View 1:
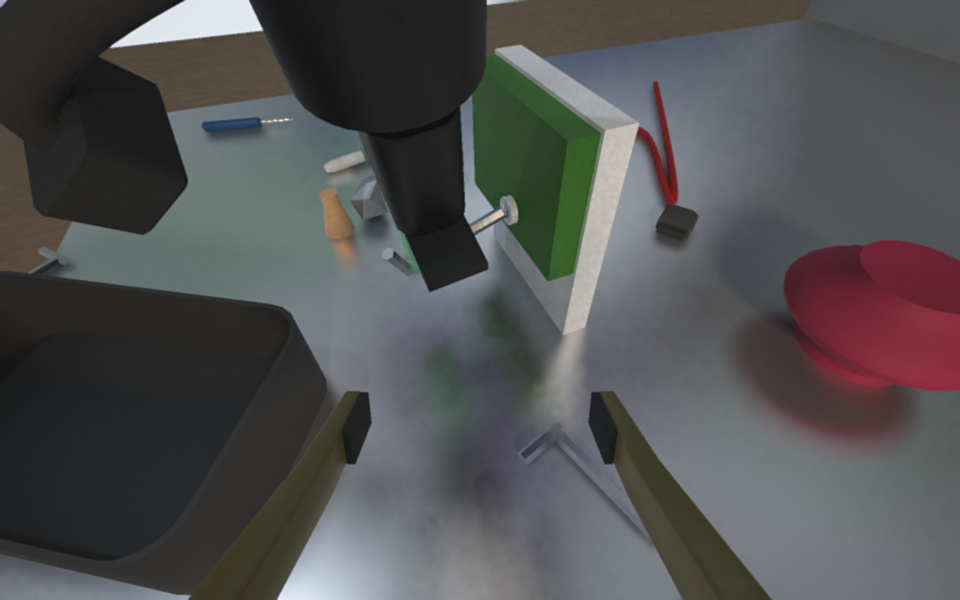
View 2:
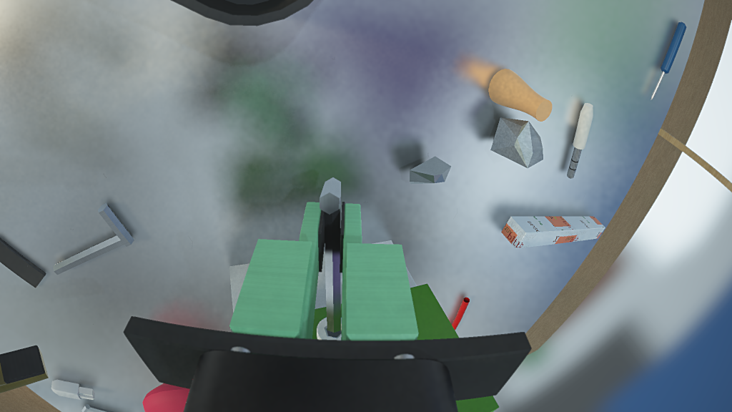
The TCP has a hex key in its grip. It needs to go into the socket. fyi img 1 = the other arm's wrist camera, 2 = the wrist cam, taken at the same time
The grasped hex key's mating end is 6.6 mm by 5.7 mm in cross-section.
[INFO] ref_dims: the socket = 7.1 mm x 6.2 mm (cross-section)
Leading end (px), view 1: (503,211)
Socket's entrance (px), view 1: (505,211)
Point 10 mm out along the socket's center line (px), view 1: (487,215)
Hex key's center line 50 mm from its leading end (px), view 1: (421,259)
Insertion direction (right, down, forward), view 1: [0.92, -0.29, 0.24]
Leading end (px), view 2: (334,328)
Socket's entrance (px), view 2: (334,330)
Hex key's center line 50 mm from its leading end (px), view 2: (332,214)
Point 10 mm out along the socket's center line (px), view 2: (334,317)
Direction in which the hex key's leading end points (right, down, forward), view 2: [-0.03, 0.96, 0.26]
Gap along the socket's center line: 1.3 mm
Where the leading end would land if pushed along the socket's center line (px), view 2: (334,330)
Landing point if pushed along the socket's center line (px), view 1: (505,211)

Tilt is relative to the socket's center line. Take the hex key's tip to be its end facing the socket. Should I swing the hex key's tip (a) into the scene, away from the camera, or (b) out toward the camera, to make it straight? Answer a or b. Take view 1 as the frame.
a

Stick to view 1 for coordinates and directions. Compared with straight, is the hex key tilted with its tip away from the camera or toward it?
It's tilted with its tip toward the camera.

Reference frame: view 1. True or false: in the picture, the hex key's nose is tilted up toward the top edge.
True

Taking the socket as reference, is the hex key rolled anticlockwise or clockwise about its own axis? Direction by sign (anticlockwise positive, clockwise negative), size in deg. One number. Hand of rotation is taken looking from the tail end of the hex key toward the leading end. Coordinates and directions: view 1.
-18

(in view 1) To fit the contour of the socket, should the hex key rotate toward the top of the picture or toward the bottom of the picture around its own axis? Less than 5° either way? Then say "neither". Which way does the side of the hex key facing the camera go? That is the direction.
Up

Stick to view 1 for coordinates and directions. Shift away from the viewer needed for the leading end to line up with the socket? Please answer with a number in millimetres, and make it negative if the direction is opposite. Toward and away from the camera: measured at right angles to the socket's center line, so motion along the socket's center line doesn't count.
0.1

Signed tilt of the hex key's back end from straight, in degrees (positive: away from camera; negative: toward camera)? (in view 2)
+23°

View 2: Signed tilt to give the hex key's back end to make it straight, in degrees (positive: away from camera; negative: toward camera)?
-23°
